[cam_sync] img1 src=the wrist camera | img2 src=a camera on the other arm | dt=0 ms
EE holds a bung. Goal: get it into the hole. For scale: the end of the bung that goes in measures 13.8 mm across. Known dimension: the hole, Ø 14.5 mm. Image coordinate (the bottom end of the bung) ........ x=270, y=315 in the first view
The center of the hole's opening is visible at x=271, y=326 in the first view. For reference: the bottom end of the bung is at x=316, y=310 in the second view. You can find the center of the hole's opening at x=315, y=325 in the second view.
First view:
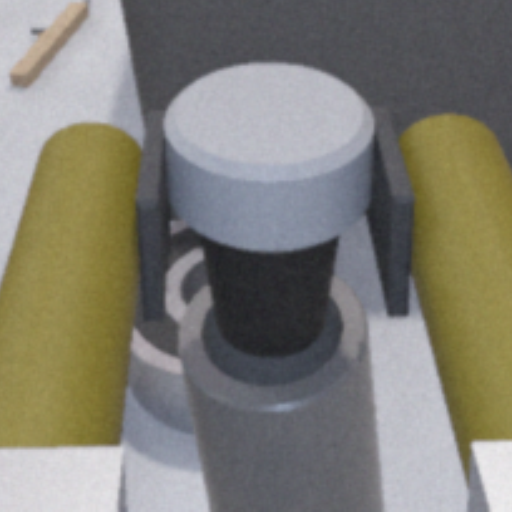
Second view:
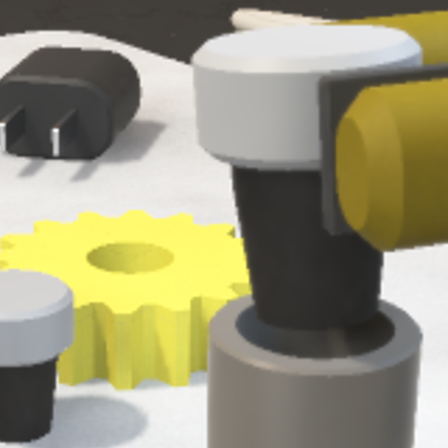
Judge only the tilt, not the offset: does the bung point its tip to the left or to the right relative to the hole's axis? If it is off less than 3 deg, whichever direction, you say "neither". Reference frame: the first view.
left
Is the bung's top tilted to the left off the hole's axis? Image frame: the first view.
no
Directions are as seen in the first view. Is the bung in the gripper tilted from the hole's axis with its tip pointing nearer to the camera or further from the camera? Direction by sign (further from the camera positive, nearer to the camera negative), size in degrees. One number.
-3
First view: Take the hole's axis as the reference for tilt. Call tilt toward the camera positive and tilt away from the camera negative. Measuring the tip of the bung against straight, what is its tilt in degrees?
+3°
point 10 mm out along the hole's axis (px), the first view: x=260, y=249
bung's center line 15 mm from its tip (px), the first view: x=269, y=190
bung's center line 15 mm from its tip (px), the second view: x=310, y=145
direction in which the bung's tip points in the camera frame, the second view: [0.05, 0.93, 0.37]
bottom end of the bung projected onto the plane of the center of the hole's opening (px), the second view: x=316, y=325
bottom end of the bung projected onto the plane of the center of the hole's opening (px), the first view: x=271, y=327
